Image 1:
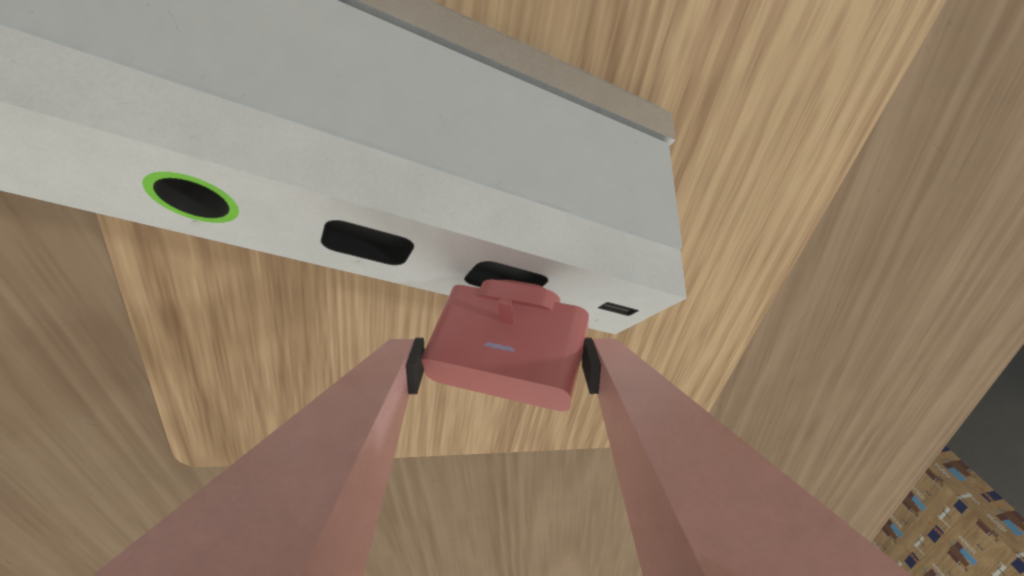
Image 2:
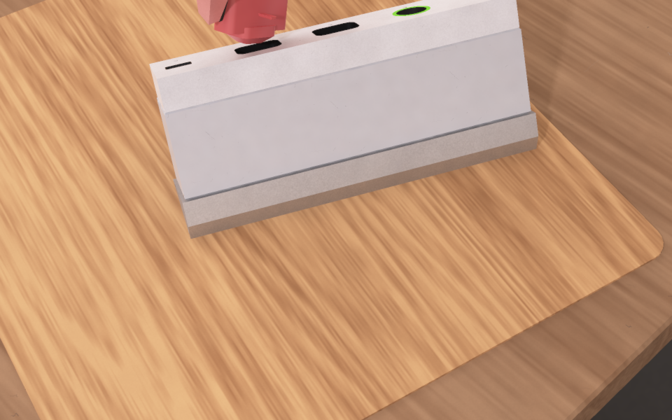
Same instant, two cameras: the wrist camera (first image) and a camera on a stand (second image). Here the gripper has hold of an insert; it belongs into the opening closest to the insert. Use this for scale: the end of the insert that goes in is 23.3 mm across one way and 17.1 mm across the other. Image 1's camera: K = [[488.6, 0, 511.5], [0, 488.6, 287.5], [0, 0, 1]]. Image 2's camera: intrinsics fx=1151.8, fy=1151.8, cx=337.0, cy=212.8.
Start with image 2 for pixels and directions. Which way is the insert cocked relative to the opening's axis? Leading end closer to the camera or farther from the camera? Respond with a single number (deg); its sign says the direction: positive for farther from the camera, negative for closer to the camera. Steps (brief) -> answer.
If it were straight, the insert would be seen about 78° from end-on
It's seen about 78° from end-on
Its tail end leans 78 - 78 = 0°
Answer: 0
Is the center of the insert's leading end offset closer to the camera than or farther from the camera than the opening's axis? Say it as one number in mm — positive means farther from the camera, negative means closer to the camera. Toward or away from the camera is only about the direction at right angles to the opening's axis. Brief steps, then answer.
Image 2: leading end at (249, 41), opening at (257, 46)
Image 1: leading end at (524, 291), opening at (506, 280)
Let g be the gap along the axis, d the offset away from image 2's camera, and s the offset to the right in image 2
s ≈ -3.8 mm
In image 2 it looks 3.5 mm out along the axis: 0.98 g + 0.22 d = 3.5
In image 1 it looks 5.8 mm across the axis (right is positive): -0.52 d - 0.85 s = 5.8
Solving: g = 4.7 mm, d = -4.9 mm
Answer: -4.9
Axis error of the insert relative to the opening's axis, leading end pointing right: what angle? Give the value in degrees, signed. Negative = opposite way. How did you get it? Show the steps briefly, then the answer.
Leading end at (249, 41)
20 mm back along its center line: (252, 2)
If it were straight, that would be at (241, 2)
The difference has a component of 11.3 px right
At about 2.0 px/mm, that's 11.3 / 2.0 = 5.6 mm
Its tail end leans asin(5.6 / 20) = 16° that way, so its leading end points left
Answer: -16
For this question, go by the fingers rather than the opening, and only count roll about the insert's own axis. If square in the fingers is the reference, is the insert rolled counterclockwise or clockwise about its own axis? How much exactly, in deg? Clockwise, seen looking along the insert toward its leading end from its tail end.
6° counterclockwise
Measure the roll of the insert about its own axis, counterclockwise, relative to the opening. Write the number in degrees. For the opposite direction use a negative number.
32
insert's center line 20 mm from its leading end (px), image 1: (505, 349)
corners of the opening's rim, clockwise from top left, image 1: (481, 258), (554, 277), (527, 299), (459, 282)
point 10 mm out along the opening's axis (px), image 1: (504, 310)
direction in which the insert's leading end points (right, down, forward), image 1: [0.28, -0.78, 0.56]
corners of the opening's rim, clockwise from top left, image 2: (232, 49), (276, 38), (283, 44), (238, 55)
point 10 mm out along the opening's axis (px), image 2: (253, 27)
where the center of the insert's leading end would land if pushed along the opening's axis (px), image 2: (251, 50)
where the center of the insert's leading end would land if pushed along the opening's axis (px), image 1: (525, 277)
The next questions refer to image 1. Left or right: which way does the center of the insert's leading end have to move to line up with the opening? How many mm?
5.8 mm left
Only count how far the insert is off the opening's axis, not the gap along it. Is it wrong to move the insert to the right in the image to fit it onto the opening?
Yes
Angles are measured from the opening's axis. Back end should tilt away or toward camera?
away
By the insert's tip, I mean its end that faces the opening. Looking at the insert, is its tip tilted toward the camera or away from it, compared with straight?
away
